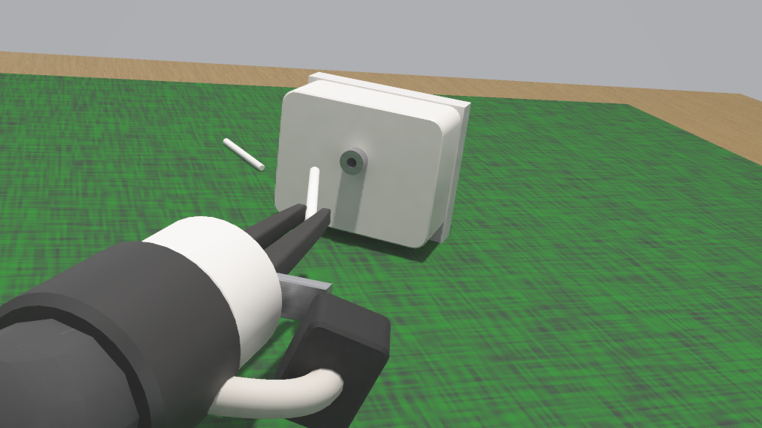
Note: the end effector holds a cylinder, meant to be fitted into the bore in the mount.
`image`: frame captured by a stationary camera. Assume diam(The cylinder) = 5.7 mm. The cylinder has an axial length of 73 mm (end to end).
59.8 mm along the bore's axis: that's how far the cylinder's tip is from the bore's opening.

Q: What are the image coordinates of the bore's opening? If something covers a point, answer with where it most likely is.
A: (351, 162)

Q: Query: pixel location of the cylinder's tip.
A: (314, 171)

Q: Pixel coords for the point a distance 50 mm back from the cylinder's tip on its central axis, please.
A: (311, 204)

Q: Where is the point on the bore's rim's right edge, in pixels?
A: (356, 163)

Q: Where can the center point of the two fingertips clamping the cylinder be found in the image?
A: (314, 213)

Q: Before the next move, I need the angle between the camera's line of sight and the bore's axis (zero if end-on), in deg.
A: 25.7 deg

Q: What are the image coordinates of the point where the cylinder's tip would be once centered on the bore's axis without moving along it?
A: (314, 187)

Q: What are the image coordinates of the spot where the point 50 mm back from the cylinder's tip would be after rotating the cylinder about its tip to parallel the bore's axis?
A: (276, 195)

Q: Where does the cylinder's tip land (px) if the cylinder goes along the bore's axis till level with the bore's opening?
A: (351, 147)

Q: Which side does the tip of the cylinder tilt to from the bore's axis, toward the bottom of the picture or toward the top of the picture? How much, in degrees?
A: Up, 4.8 deg

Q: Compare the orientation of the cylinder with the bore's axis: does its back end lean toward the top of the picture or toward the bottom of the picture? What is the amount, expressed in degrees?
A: Down, 4.8 deg

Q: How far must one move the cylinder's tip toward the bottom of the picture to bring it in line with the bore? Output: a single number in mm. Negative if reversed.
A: 10.1

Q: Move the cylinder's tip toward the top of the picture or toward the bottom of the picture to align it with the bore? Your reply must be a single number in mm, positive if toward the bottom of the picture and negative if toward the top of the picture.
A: 10.1

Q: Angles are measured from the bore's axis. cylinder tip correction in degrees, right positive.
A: 21.4

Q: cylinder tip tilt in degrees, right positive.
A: -21.4
